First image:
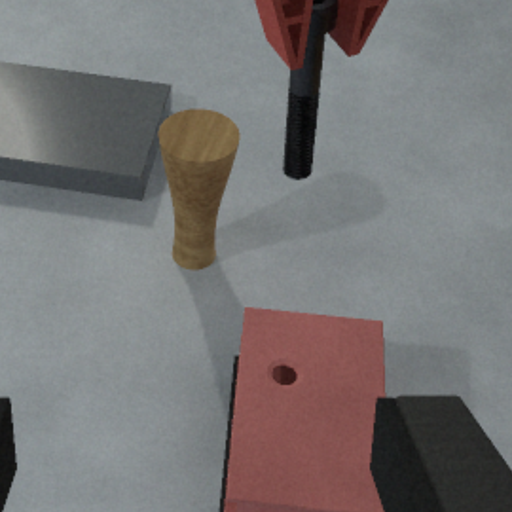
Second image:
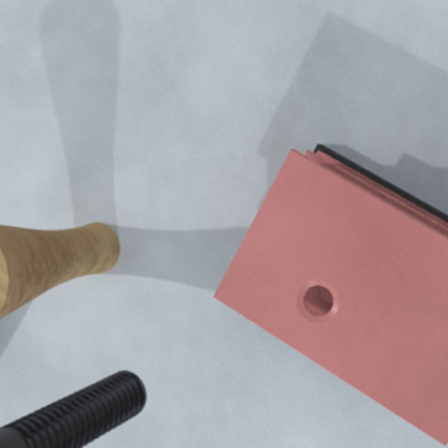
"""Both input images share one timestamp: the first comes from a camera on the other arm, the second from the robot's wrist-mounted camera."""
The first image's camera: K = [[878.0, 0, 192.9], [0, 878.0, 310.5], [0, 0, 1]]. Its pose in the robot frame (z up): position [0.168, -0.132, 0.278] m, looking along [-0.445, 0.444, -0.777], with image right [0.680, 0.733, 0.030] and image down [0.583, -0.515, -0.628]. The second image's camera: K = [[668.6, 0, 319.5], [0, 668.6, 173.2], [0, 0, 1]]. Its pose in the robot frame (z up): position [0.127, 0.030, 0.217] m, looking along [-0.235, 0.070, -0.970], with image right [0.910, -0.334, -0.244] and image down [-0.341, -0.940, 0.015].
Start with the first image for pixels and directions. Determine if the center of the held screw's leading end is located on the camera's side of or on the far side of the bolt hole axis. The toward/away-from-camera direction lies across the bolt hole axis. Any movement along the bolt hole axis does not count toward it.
far side
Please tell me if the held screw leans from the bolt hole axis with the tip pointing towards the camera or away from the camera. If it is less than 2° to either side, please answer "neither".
towards
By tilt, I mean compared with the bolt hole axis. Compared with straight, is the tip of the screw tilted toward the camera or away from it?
The tip is tilted 5° toward the camera.
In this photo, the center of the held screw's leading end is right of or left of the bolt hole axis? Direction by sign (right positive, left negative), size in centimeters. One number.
-0.69
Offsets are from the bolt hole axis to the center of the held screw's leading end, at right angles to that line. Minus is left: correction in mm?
6.9 mm
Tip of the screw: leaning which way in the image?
Right
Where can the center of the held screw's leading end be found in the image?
(297, 171)
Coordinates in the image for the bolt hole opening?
(285, 373)
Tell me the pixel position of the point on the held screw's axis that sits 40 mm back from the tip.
(308, 35)
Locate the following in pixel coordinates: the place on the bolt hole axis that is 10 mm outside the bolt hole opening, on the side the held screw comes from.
(288, 355)
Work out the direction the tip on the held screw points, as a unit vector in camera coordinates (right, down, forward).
[0.01, 0.70, 0.71]
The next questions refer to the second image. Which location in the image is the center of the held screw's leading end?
(127, 393)
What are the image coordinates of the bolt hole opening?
(317, 301)
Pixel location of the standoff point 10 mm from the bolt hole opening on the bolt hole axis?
(308, 308)
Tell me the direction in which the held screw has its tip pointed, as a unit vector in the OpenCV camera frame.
[0.35, -0.02, 0.94]
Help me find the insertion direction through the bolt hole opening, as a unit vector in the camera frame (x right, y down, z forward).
[0.24, -0.01, 0.97]
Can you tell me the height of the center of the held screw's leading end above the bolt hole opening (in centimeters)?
7.93 cm
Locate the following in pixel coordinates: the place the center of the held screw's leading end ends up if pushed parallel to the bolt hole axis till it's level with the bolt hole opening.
(275, 299)
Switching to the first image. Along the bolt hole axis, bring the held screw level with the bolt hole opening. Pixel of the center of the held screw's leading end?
(268, 345)
